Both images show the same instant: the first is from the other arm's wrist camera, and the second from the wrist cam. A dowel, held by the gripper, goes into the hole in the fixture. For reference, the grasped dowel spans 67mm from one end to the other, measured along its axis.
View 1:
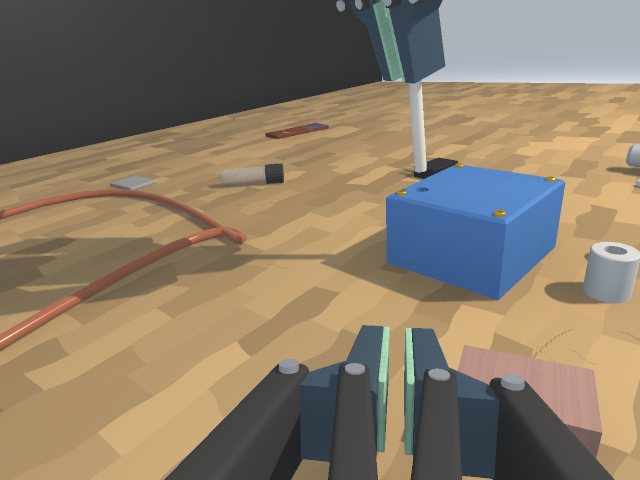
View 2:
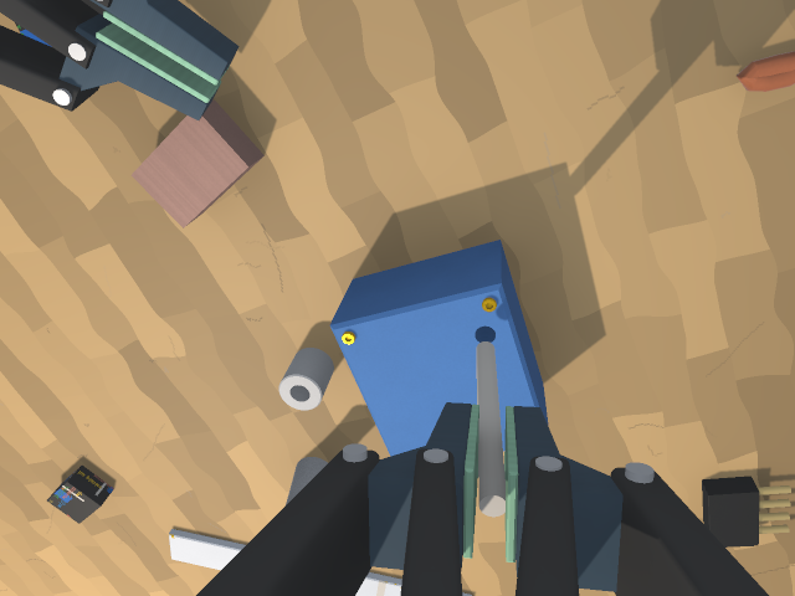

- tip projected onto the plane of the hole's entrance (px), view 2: [485, 332]
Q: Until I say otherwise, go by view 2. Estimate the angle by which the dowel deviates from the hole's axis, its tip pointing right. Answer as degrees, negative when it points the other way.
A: -2
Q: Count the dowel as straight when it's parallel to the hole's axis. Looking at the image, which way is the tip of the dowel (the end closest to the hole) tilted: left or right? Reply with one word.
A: left
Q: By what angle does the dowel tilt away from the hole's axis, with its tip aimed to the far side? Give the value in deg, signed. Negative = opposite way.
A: 4
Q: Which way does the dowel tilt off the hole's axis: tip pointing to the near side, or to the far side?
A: far side
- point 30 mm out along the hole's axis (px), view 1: [423, 129]
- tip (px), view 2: [485, 349]
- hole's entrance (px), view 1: [421, 189]
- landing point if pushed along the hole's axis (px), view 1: [420, 189]
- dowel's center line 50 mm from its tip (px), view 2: [490, 453]
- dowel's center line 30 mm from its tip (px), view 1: [416, 108]
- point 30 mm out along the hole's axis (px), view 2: [483, 390]
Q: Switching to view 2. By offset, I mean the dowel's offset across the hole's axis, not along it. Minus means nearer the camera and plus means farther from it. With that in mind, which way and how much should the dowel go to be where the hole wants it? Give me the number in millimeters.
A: +0.9 mm
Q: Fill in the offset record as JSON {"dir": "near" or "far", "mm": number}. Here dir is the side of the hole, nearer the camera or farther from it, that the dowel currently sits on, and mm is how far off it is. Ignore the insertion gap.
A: {"dir": "near", "mm": 0.9}
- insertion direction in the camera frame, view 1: [0.07, 0.91, 0.41]
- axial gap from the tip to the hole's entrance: 10.0 mm
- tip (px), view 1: [420, 170]
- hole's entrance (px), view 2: [485, 335]
